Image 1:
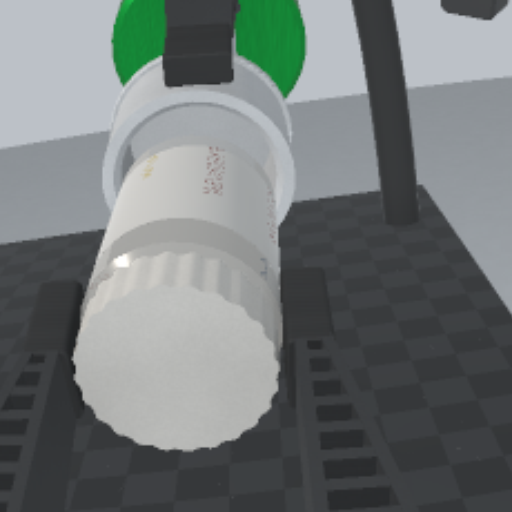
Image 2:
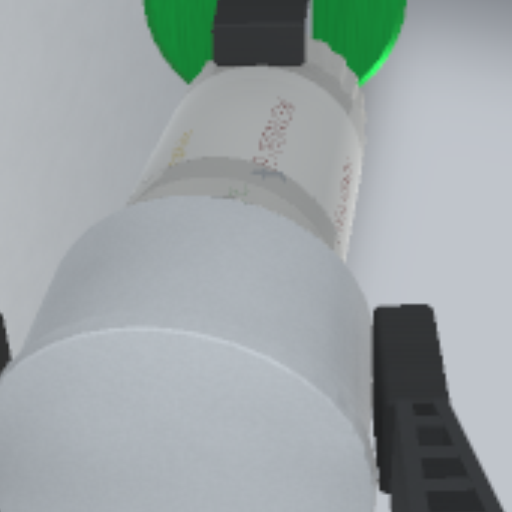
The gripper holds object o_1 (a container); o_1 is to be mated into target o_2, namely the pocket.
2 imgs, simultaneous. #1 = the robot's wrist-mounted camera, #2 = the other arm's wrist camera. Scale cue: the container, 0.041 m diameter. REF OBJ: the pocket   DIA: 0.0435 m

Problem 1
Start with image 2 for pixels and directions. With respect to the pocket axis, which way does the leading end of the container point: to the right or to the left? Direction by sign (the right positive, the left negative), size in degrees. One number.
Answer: -3
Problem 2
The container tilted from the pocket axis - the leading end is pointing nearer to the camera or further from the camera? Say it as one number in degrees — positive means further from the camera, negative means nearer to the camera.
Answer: -1
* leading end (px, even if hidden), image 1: (197, 205)
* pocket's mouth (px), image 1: (198, 181)
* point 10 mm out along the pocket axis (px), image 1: (197, 198)
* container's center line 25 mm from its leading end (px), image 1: (191, 251)
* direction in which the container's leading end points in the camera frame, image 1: [-0.01, -0.48, 0.88]
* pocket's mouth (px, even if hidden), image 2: (208, 337)
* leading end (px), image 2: (218, 288)
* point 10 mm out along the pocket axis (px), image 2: (217, 301)
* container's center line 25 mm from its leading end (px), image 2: (243, 215)
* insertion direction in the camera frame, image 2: [-0.09, 0.57, -0.81]
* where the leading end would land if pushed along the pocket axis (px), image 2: (205, 337)
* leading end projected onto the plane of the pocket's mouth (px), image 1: (198, 182)
